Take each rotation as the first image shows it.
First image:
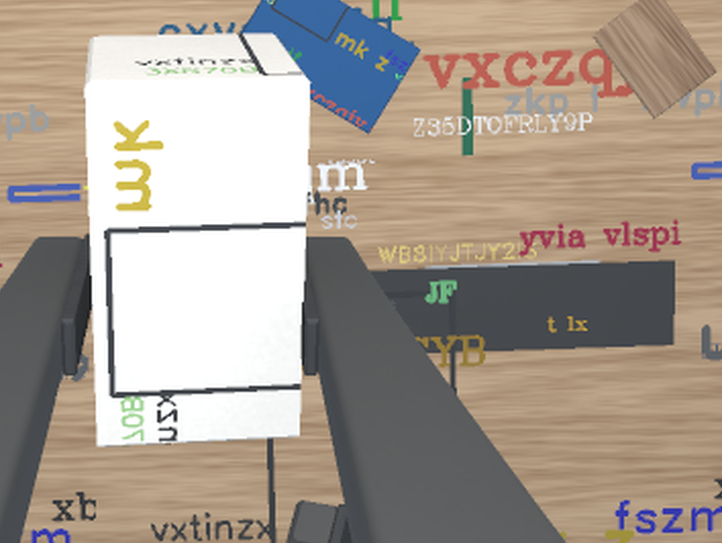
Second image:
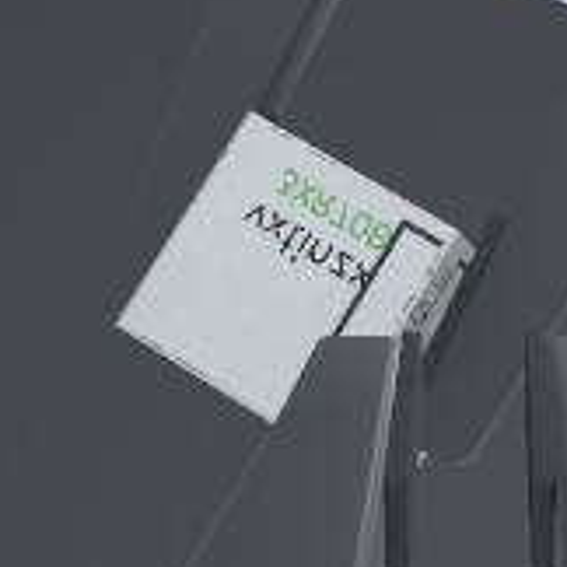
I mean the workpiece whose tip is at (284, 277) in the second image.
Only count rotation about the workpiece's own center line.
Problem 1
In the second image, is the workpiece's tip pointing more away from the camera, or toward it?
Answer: toward
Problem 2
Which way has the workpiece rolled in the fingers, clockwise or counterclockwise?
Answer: counterclockwise
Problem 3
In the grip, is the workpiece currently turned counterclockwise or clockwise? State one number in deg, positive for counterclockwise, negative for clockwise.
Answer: 4.9
